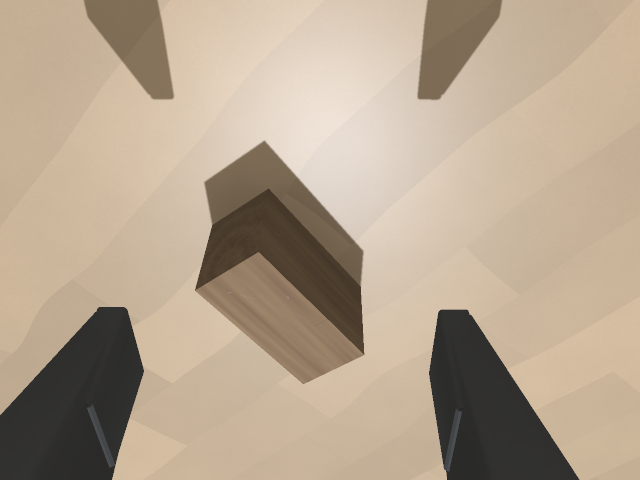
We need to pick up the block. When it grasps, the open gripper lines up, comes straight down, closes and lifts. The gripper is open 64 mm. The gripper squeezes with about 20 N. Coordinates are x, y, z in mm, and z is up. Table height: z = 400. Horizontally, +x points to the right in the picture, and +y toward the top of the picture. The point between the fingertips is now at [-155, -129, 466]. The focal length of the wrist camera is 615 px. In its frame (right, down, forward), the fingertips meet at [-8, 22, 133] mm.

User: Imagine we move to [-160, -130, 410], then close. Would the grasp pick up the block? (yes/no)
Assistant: no

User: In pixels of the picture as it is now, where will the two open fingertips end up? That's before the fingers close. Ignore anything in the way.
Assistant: [167, 200] and [387, 201]

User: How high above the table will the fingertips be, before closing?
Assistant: 10 mm
